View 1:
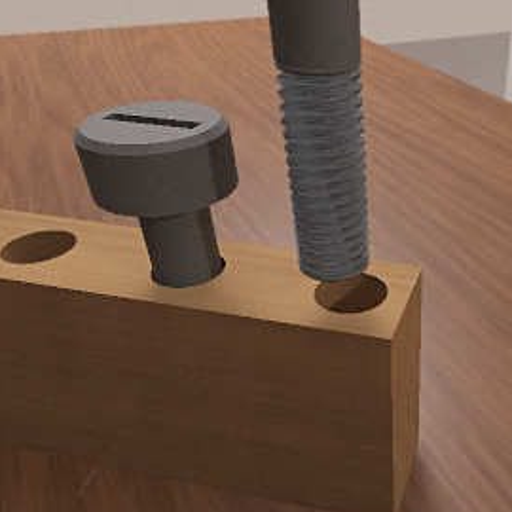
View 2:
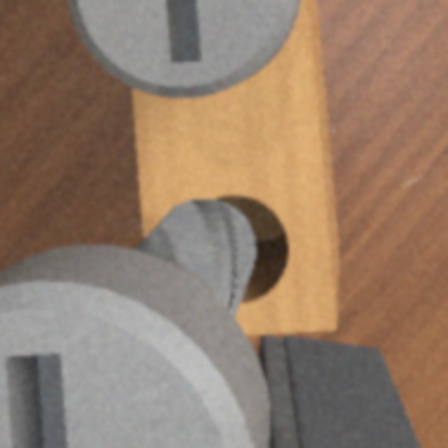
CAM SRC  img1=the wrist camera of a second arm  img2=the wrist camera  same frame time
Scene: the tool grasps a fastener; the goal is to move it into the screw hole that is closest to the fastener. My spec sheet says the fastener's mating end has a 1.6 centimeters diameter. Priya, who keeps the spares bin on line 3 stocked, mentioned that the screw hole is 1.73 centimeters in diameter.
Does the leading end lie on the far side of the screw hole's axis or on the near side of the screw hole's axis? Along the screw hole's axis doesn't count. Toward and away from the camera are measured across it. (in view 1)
Near side
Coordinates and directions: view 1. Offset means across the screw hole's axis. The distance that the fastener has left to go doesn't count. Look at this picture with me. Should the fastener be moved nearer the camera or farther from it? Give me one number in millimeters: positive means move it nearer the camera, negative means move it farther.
-2 mm
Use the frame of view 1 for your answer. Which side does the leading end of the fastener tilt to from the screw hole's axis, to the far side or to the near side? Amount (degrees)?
0°
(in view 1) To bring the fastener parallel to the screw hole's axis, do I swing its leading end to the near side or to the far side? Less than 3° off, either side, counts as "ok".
ok
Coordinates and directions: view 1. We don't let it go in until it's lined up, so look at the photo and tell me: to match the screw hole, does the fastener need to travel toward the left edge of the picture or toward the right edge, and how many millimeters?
Toward the right edge, 3 mm
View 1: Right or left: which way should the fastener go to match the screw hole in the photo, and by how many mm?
Right, 3 mm
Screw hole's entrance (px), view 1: x=351, y=292
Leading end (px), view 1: x=334, y=264
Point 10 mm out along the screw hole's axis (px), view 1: x=348, y=255
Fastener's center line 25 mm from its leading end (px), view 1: x=325, y=156
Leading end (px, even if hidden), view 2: x=205, y=248
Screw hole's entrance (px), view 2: x=235, y=249
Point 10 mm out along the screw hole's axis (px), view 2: x=228, y=262
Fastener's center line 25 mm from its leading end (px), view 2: x=179, y=289
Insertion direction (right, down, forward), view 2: [0.08, 0.05, 1.00]
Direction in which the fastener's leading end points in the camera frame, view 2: [0.08, 0.05, 1.00]
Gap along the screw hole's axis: 9 mm
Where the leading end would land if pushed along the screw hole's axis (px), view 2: x=212, y=236
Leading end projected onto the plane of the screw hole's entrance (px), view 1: x=337, y=298
